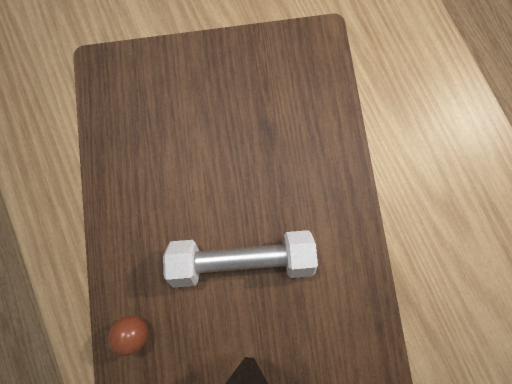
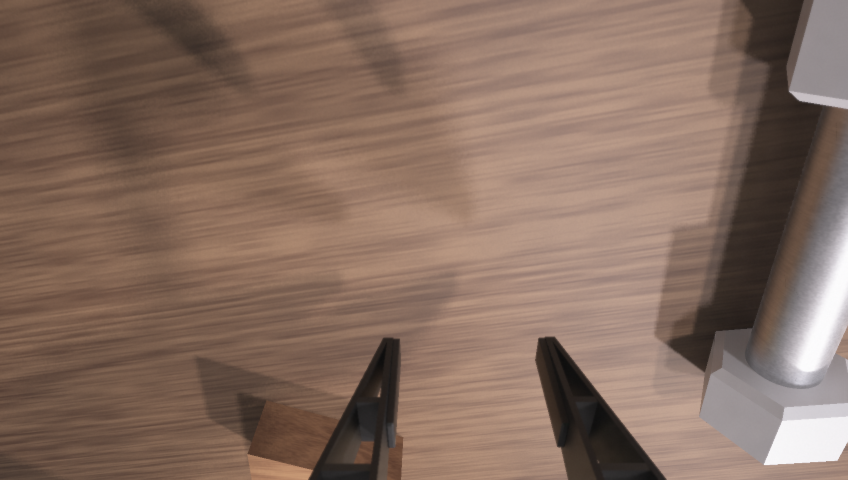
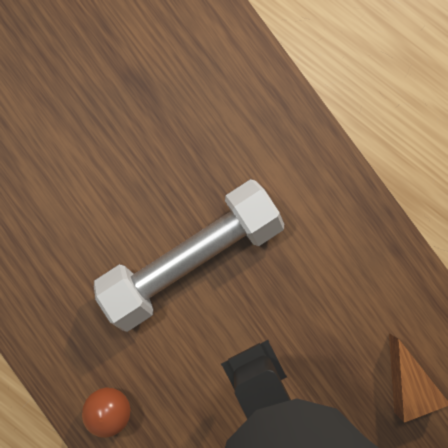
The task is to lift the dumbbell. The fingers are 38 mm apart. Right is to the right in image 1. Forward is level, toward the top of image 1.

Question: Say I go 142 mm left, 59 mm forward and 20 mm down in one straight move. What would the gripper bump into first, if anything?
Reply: The ball
